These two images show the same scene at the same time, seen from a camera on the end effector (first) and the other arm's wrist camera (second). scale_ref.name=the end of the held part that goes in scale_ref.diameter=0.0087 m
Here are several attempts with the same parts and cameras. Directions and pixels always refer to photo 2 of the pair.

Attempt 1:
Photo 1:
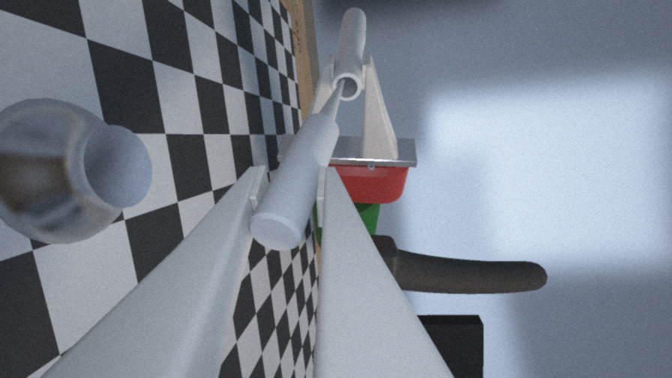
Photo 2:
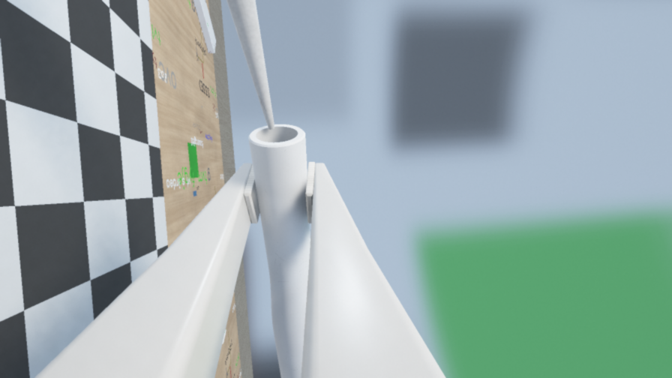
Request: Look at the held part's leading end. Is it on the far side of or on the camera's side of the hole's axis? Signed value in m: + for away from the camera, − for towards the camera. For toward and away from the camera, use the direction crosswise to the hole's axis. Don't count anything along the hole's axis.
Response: 0.0037

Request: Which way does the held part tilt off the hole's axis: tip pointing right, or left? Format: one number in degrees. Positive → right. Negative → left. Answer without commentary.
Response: 7

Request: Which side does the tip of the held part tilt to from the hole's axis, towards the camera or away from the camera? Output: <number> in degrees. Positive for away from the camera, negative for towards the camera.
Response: -2

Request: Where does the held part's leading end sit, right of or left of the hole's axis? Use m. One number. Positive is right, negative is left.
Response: -0.0013

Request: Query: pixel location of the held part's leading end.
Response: (271, 128)

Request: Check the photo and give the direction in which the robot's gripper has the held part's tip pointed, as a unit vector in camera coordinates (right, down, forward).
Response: [0.12, 0.84, 0.53]

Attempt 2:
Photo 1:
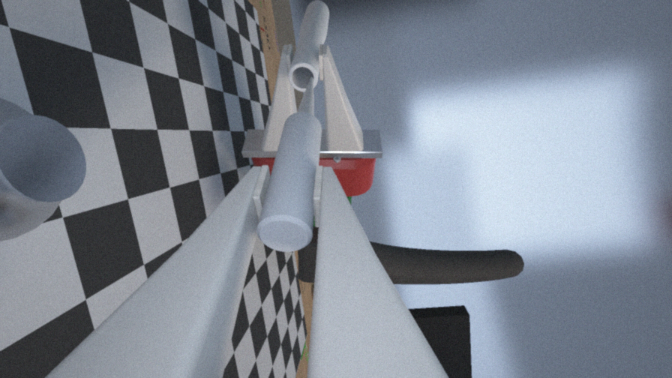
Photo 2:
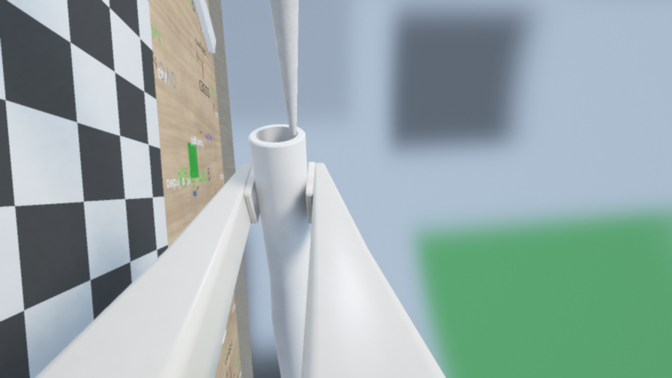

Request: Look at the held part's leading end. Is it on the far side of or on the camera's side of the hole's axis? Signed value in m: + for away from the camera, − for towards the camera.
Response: -0.0011

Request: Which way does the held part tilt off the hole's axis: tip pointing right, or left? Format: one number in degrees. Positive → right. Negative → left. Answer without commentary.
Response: 0

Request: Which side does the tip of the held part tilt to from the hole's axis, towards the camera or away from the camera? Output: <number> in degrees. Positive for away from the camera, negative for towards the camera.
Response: 0

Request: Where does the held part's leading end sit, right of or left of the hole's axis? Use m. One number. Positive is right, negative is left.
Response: 0.0043

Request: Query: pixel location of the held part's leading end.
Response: (293, 134)

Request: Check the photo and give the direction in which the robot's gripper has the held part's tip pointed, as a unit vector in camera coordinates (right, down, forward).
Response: [0.00, 0.84, 0.54]
